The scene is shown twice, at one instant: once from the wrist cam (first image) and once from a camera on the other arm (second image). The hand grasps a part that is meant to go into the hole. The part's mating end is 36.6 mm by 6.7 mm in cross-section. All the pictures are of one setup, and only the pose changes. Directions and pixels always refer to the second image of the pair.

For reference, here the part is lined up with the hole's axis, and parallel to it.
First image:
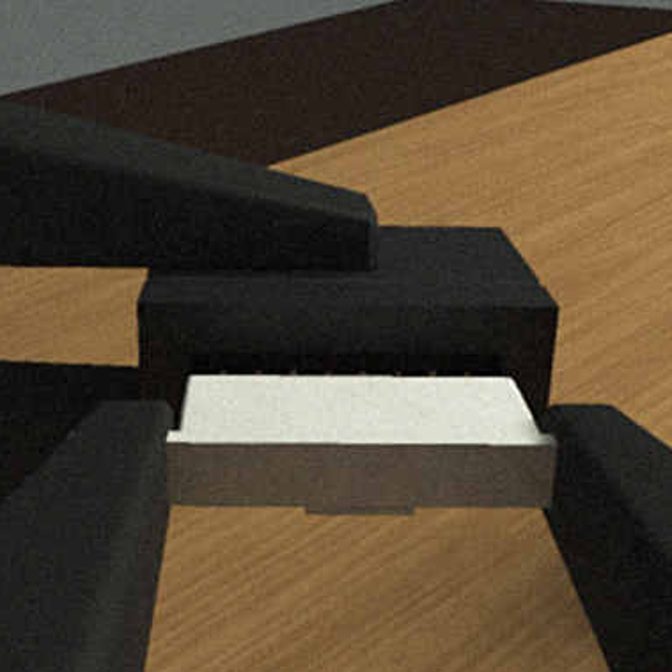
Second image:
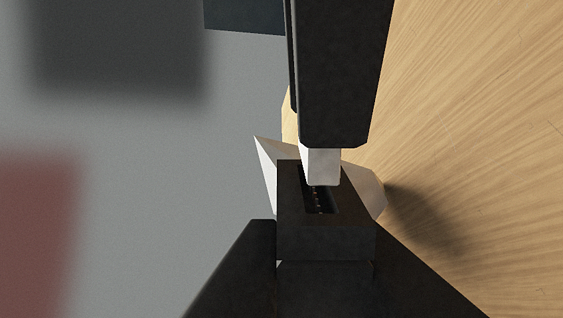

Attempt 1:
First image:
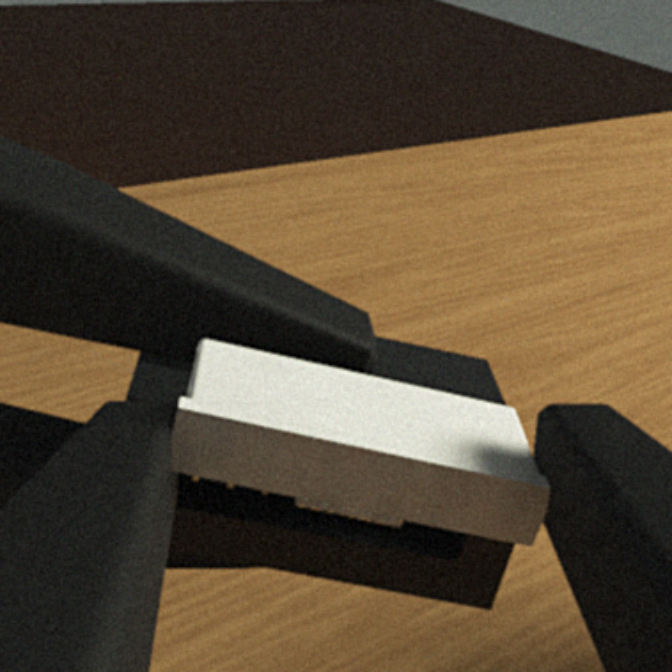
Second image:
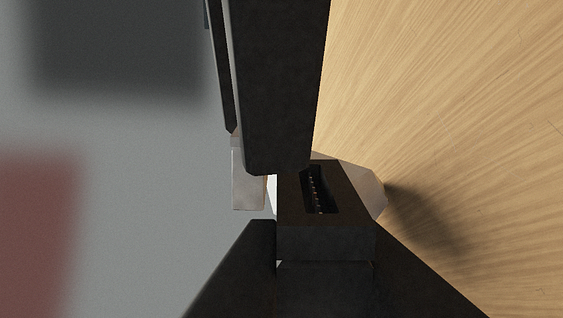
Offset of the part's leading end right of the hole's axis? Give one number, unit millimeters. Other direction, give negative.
-15.4
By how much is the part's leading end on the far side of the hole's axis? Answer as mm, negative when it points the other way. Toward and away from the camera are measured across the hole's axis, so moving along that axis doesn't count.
0.2
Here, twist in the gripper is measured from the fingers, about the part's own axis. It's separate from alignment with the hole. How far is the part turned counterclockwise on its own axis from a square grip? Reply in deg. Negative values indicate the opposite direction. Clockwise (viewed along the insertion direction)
-13
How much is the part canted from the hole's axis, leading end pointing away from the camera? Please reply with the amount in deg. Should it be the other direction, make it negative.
0
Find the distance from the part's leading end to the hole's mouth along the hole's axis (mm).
0.4 mm

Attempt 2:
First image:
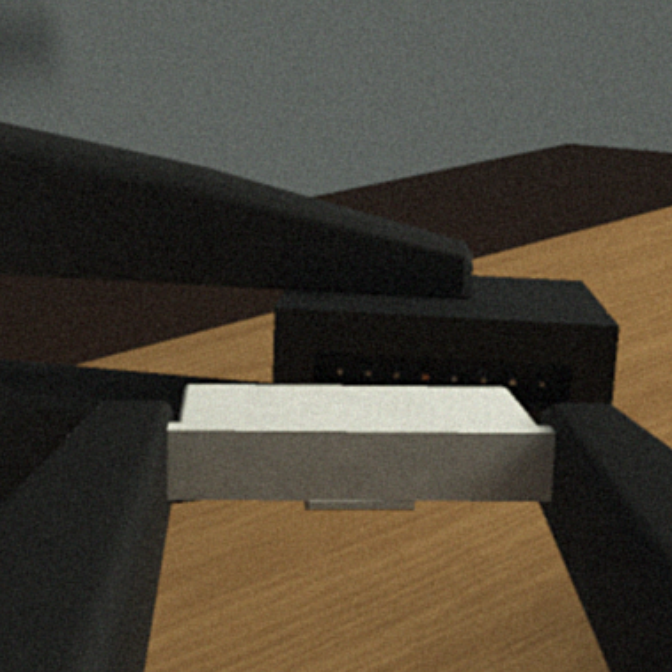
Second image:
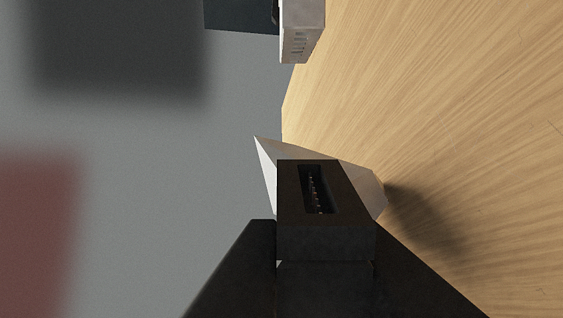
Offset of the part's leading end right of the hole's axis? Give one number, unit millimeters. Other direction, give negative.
-4.5
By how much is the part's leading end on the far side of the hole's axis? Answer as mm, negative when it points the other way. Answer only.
-12.1
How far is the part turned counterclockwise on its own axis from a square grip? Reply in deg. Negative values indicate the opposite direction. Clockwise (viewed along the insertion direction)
-1
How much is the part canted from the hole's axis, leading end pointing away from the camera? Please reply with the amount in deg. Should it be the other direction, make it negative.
-9
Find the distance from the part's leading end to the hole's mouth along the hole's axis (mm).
32.5 mm

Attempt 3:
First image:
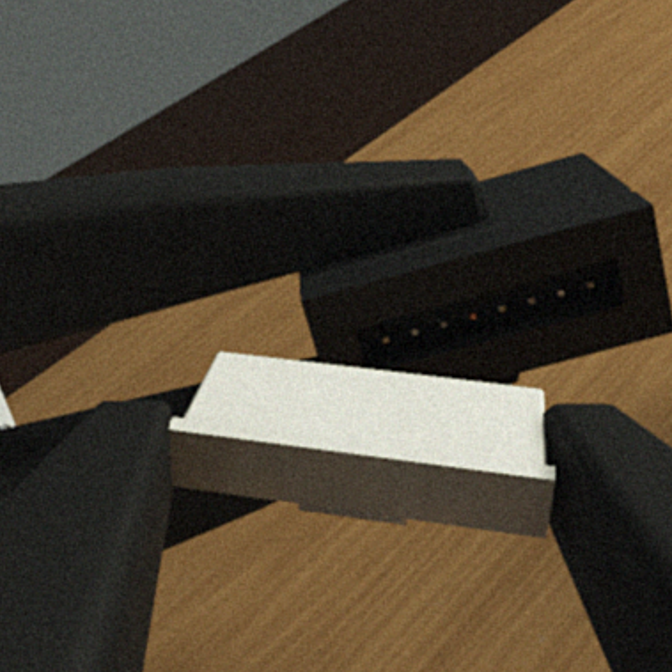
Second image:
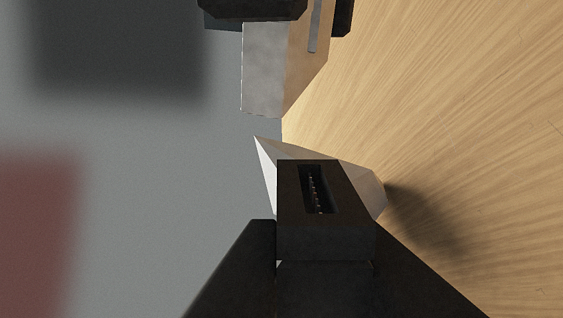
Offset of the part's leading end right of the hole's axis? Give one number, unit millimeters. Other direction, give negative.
-5.2
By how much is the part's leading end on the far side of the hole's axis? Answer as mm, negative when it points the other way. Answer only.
-17.9
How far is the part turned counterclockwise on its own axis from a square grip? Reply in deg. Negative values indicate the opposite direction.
1
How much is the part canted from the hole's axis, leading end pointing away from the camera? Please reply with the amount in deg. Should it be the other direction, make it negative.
14
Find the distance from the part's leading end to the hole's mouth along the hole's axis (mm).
26.7 mm

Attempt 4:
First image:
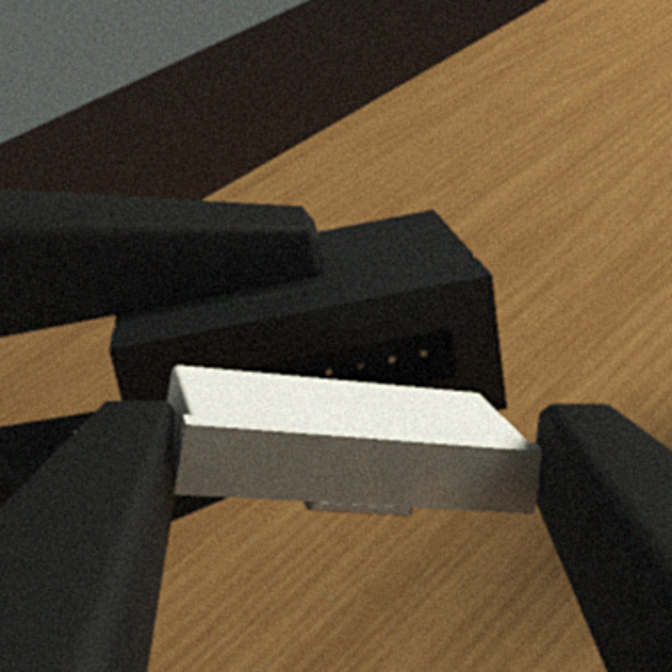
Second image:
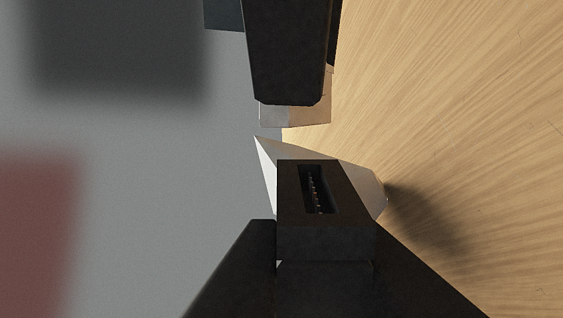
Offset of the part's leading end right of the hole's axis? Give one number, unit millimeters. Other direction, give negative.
-3.6
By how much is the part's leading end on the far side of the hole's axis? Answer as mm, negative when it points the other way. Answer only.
0.0
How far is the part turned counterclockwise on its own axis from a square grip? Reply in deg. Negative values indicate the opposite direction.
-10
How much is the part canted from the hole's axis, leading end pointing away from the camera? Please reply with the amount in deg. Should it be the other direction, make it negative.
-8
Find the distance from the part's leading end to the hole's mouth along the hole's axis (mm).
15.2 mm

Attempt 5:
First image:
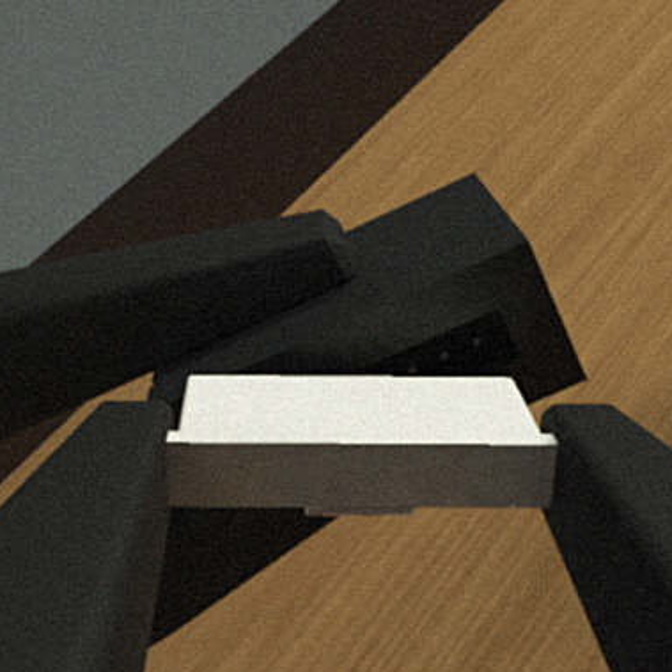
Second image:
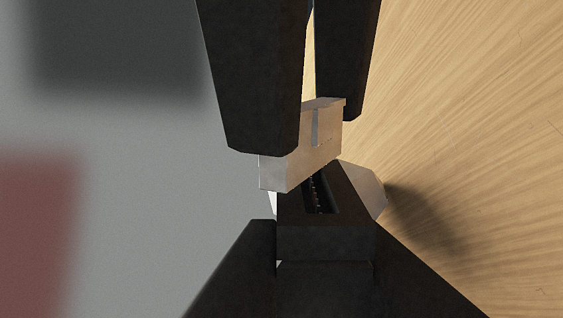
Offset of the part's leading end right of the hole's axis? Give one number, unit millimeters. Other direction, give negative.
-2.2
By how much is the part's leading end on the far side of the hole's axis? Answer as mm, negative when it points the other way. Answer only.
-1.4
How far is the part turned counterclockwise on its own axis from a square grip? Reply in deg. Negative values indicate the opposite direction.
0
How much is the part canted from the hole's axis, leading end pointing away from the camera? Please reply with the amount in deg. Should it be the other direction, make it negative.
0
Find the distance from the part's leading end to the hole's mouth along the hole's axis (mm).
4.4 mm
